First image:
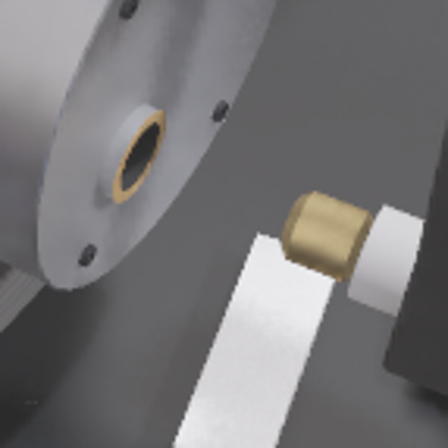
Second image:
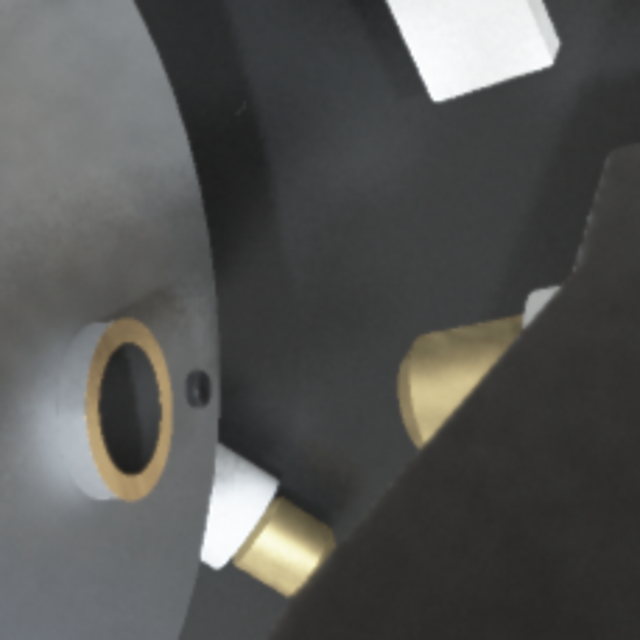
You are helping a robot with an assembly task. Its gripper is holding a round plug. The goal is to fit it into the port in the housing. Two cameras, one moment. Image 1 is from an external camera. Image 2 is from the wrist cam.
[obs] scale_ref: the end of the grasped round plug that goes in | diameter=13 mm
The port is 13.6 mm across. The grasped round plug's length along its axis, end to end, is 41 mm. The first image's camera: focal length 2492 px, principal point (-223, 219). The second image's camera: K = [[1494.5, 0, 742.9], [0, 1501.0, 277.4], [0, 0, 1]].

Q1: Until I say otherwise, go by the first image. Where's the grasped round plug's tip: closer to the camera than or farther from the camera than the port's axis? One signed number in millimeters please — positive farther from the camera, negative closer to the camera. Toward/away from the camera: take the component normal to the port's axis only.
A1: -1.5

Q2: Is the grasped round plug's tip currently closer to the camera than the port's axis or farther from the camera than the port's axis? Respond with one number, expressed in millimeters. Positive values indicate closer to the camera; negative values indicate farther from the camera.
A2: 1.5

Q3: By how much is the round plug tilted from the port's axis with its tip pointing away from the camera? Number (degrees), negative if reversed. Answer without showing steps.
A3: -6.5

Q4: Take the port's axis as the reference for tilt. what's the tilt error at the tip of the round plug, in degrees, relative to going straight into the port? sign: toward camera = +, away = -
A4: +6.5°
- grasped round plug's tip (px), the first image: (289, 221)
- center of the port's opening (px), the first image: (139, 156)
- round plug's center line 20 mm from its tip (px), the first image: (399, 264)
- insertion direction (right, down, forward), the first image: [-0.80, -0.44, 0.40]
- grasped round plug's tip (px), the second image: (416, 403)
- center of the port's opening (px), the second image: (131, 409)
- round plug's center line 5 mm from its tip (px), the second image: (464, 393)
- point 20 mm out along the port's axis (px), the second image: (324, 397)
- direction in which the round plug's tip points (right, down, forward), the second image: [-0.97, 0.20, 0.11]
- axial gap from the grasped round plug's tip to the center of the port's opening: 29.9 mm
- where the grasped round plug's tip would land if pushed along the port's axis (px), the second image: (122, 420)
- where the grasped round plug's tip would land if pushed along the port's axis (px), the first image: (141, 148)
